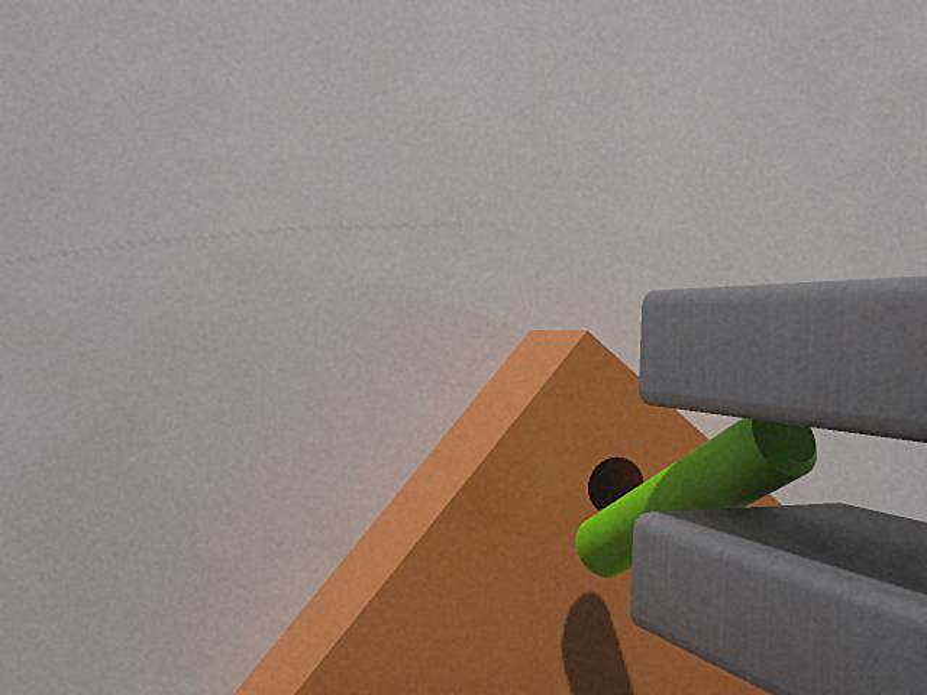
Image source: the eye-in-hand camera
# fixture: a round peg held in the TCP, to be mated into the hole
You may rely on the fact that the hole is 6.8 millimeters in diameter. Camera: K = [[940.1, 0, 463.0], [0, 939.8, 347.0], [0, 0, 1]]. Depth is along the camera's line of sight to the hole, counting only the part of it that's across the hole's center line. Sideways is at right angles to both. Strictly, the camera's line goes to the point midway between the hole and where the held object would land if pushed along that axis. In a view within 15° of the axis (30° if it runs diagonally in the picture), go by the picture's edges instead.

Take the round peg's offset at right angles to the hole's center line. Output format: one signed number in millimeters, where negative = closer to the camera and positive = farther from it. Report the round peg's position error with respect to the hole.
-1
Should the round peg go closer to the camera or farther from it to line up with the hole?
Farther
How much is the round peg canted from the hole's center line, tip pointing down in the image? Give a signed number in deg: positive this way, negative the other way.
+31.9
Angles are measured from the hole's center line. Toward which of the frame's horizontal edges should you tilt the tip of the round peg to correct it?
Toward the top edge
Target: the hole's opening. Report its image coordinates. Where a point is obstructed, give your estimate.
(616, 486)
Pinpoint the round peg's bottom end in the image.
(598, 549)
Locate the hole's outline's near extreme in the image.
(591, 473)
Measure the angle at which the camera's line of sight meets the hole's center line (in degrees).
23.7 degrees
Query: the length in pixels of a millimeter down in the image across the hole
8.8
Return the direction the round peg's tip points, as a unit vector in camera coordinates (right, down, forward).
[-0.39, 0.47, 0.79]
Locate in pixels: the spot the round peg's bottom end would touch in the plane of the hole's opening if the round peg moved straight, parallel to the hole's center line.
(578, 537)
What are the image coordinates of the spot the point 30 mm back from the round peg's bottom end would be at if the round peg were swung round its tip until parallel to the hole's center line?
(740, 640)
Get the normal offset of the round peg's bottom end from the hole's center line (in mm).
7 mm
